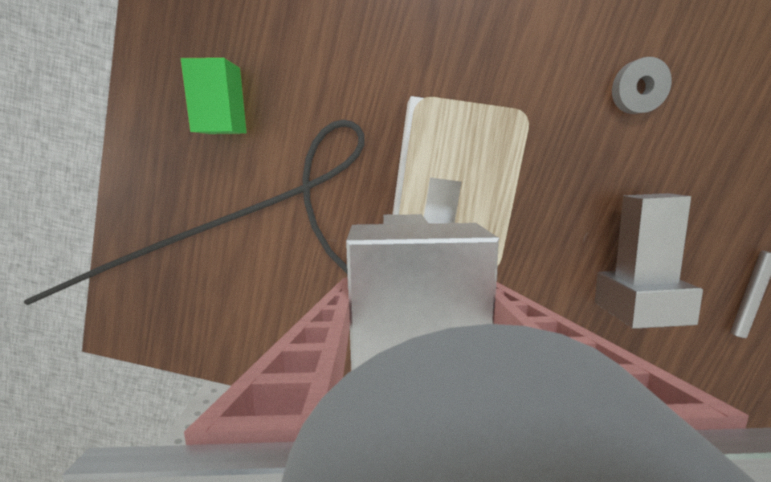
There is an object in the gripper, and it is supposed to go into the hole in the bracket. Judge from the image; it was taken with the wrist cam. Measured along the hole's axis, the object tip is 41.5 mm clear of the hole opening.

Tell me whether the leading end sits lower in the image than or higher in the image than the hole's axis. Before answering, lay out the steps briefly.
Leading end at (402, 243), hole at (442, 205)
Gap along the axis ≈ 41.5 mm
Pushed straight in, it lands at (398, 229)
Its miss has a component of 24.8 px toward the bottom of the picture
Scale that way ≈ 1.42 px/mm
Offset = 24.8 / 1.42 = 17.5 mm
Answer: lower
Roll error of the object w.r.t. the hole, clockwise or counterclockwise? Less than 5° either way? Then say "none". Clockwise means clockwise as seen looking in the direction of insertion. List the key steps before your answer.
Across its leading end, its midline runs from (383, 244) to (421, 243)
Matched to the hole, that would run from (384, 241) to (421, 246)
So it's rolled about 8° counterclockwise
Answer: counterclockwise
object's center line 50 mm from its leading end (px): (410, 269)
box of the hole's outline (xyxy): [422, 177, 462, 231]
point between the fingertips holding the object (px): (413, 282)
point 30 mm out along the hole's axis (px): (450, 211)
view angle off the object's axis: 14°
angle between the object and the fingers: 0°
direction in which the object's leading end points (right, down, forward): [-0.02, -0.23, 0.97]
